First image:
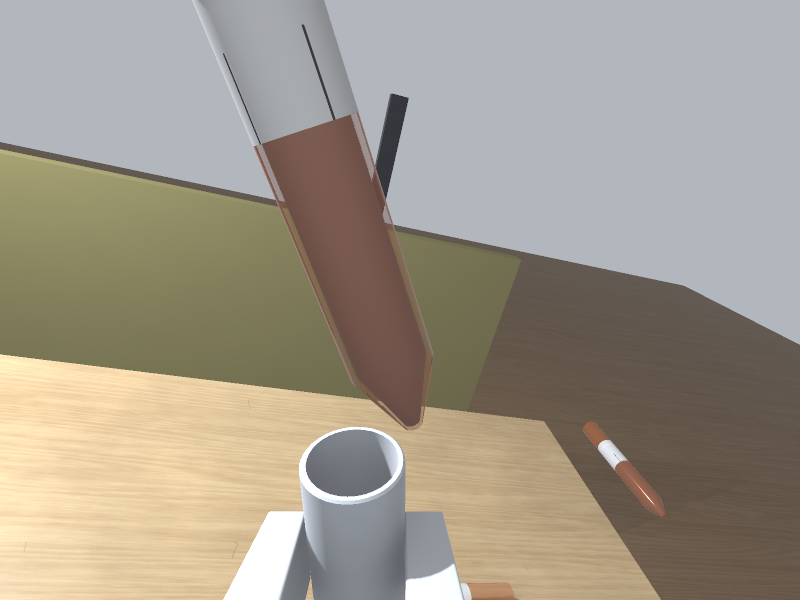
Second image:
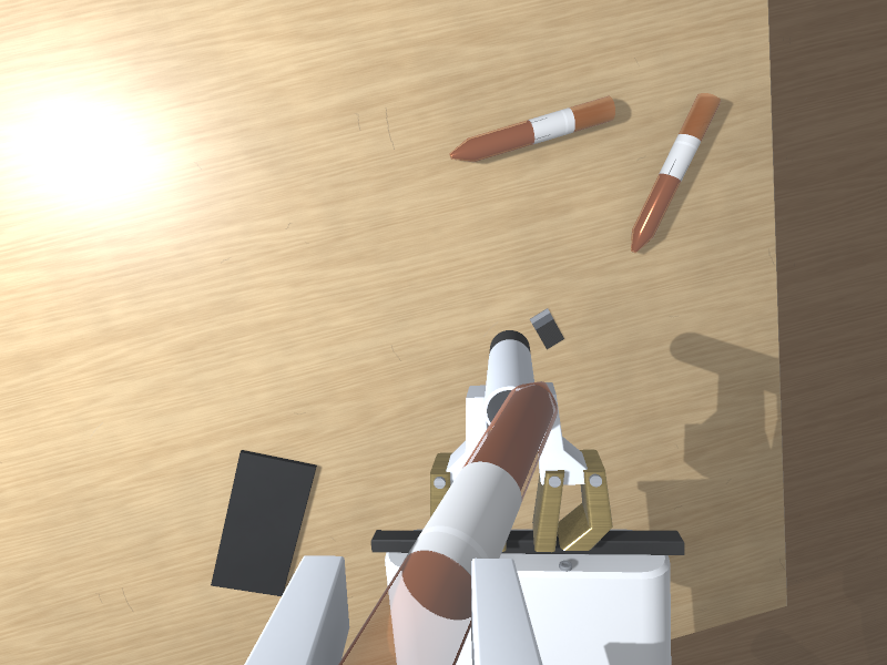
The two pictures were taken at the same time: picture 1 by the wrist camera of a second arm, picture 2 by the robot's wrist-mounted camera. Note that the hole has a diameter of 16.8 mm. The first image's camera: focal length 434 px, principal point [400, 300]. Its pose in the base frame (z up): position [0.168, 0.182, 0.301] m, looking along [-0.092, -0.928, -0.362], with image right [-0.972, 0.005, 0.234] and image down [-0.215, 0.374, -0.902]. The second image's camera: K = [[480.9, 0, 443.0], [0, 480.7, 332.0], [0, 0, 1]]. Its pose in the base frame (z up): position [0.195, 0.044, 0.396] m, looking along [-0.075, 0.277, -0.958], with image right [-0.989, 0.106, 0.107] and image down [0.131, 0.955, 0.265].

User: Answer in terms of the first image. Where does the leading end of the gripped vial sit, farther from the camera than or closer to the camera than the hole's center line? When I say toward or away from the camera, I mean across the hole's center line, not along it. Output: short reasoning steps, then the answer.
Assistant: The first image: tip at [413, 423], hole at [352, 459]
The second image: tip at [542, 386], hole at [510, 411]
Let g be the gap along the axis, d the offset away from the first image's camera, and s the offset to the right in the first image
s ≈ 11.6 mm
In the first image it looks 5.7 mm out along the axis: 0.74 g + 0.67 d - 0.06 s = 5.7
In the second image it looks -8.5 mm out along the axis: 0.45 g - 0.89 d - 0.08 s = -8.5
Solving: g = 0.6 mm, d = 8.8 mm
=> farther
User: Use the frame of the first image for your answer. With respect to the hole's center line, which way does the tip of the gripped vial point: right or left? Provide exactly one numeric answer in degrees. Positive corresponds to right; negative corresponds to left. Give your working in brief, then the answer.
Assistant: Tip at [413, 423]
50 mm back along its center line: [324, 178]
If it were straight, that would be at [416, 163]
The difference has a component of 92.4 px left
At about 6.43 px/mm, that's 92.4 / 6.43 = 14.4 mm
Its rear end leans asin(14.4 / 50) = 17° that way, so its tip points right
=> 17
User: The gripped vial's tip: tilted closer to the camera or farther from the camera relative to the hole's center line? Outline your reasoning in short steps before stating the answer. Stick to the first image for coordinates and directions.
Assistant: If it were straight, the gripped vial would be seen about 52° from end-on
It's seen about 51° from end-on
Its rear end leans 52 - 51 = 1° closer to the camera, so its tip points farther from the camera
=> farther
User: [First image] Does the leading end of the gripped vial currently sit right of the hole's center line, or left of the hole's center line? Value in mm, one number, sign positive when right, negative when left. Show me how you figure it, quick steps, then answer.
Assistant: Tip at [413, 423], hole at [352, 459]
Gap along the axis ≈ 0.7 mm
Pushed straight in, it lands at [413, 426]
Its miss has a component of 60.8 px right
Scale that way ≈ 5.22 px/mm
Offset = 60.8 / 5.22 = 11.6 mm
=> 11.6
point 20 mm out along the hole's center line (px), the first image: [347, 364]
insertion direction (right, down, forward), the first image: [0.00, 0.92, 0.38]
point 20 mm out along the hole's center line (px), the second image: [511, 440]
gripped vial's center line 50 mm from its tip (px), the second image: [497, 472]
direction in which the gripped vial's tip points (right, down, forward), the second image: [0.40, -0.34, 0.85]
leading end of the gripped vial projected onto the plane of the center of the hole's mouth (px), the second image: [542, 385]
